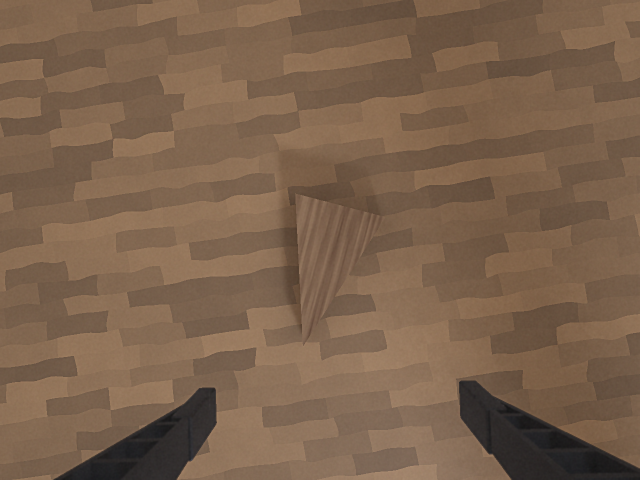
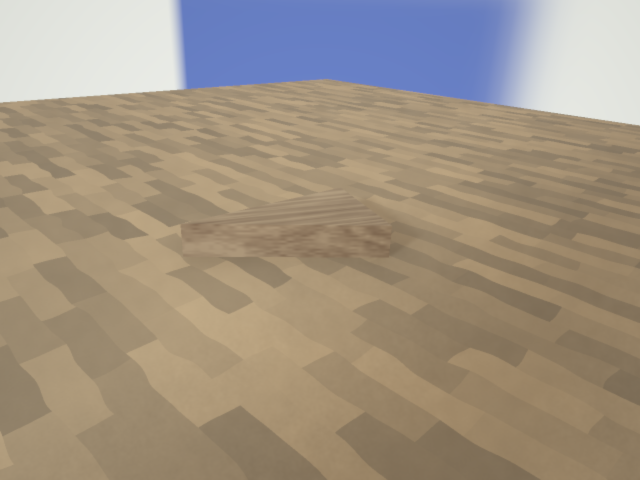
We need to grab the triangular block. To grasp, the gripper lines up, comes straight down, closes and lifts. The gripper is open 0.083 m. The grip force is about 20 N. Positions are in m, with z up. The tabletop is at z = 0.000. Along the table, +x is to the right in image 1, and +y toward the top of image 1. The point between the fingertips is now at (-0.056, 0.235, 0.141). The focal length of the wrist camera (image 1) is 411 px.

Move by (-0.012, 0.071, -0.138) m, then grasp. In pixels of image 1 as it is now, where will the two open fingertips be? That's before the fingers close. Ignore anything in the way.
(255, 225) and (376, 220)

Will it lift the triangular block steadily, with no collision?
No.

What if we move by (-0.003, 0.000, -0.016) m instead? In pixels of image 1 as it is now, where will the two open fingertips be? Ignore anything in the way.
(220, 390) and (438, 384)

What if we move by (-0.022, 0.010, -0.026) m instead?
(182, 357) and (384, 351)

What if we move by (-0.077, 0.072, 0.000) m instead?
(4, 199) and (236, 190)

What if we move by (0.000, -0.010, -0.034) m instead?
(238, 399) and (434, 394)

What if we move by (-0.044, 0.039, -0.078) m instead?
(175, 278) and (329, 272)

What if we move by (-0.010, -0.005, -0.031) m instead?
(213, 390) and (411, 385)
